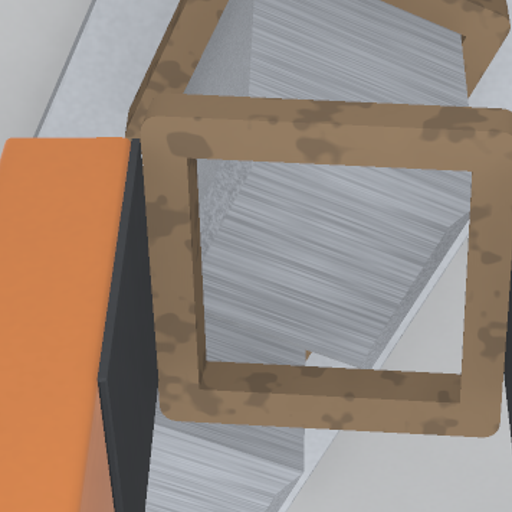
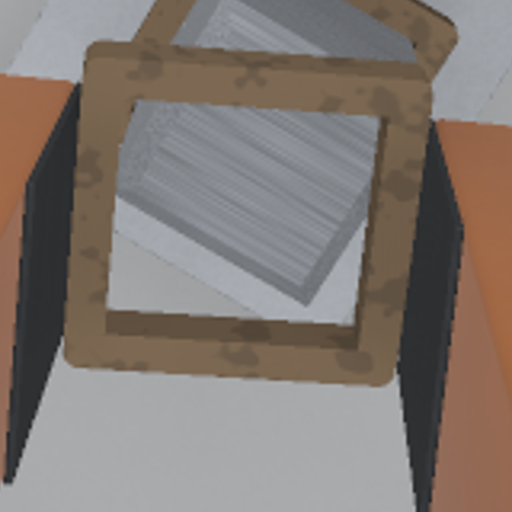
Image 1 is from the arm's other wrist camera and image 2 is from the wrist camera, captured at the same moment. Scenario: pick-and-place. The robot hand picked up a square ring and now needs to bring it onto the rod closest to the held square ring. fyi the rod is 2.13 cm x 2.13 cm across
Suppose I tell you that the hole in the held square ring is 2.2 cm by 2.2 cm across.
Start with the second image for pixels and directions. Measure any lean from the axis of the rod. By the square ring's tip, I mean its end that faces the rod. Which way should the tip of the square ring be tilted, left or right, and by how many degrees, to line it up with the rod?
Right, 5 degrees

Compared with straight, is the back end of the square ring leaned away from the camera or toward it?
Away from the camera

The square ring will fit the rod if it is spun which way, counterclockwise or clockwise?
clockwise

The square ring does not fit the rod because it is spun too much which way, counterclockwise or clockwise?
counterclockwise

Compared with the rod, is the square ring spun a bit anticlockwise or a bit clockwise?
anticlockwise

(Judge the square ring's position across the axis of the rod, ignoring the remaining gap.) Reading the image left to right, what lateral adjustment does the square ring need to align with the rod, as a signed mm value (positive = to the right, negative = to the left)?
+1.9 mm

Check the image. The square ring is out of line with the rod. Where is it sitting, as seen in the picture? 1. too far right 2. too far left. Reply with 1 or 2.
2

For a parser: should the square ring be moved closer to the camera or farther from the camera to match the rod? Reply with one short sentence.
It should be moved closer to the camera.
